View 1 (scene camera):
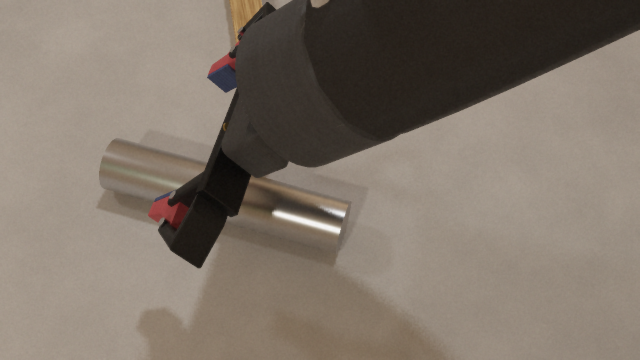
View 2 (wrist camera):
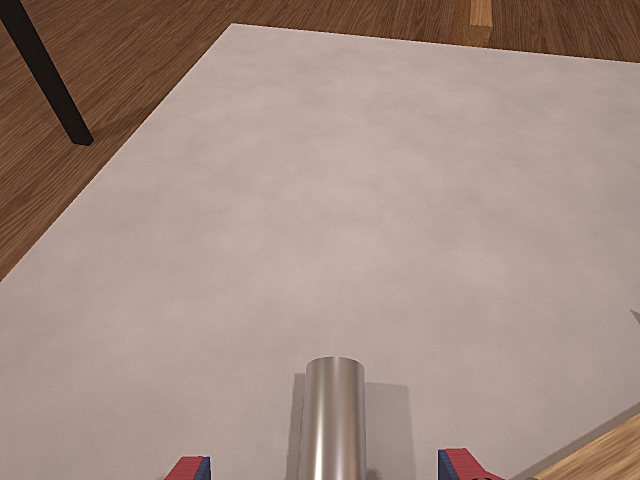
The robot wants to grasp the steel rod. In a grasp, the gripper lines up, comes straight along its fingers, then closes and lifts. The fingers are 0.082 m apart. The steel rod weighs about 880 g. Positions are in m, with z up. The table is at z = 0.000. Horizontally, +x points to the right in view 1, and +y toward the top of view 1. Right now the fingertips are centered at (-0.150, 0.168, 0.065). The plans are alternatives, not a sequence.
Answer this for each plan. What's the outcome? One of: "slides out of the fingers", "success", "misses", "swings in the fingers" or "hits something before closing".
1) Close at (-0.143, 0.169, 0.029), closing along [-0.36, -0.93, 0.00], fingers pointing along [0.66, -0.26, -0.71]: slides out of the fingers
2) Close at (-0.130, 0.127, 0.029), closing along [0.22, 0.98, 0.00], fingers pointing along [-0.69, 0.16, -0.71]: hits something before closing
